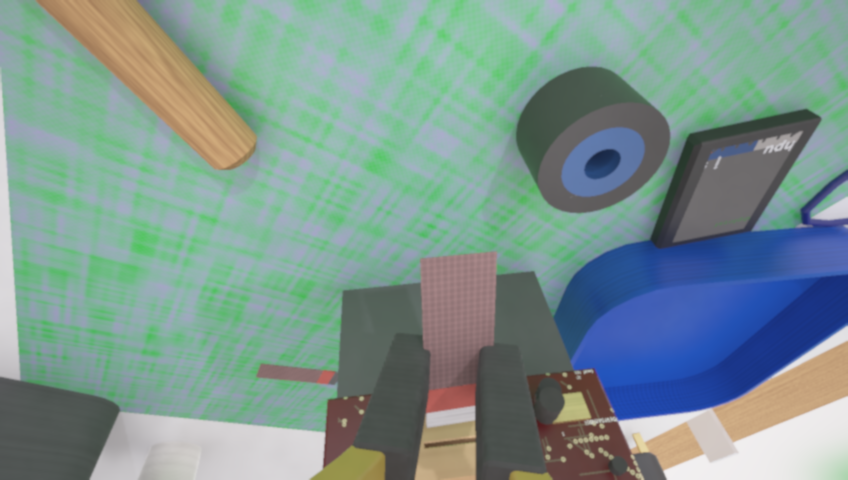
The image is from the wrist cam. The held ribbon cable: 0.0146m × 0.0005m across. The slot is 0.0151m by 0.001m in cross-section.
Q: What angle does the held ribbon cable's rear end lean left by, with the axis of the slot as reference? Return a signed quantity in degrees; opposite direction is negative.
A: 5

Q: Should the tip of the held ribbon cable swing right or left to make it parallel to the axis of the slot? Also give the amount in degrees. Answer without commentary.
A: 5 deg left

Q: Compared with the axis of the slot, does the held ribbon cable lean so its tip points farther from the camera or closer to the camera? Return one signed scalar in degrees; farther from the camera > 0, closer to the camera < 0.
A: -25

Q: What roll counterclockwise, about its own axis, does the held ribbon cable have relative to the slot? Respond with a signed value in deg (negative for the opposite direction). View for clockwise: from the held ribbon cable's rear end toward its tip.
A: 4

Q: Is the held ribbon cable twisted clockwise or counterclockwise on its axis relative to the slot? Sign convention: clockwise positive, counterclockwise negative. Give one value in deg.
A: -4

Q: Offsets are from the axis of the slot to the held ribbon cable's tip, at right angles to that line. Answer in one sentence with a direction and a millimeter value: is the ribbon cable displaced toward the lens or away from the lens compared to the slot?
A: It is displaced 1.7 mm away from the lens.

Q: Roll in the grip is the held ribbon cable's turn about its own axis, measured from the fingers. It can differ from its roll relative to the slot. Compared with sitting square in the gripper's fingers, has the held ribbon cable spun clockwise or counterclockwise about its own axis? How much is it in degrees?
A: 17 deg counterclockwise
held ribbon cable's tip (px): [459, 421]
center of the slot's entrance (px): [456, 441]
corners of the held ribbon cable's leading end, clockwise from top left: [426, 425], [489, 415], [490, 417], [427, 427]
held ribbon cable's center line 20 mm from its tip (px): [459, 345]
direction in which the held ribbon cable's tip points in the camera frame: [0.03, 0.94, 0.34]
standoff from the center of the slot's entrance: 8.1 mm
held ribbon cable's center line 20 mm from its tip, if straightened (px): [463, 383]
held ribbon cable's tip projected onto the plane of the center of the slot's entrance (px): [457, 433]
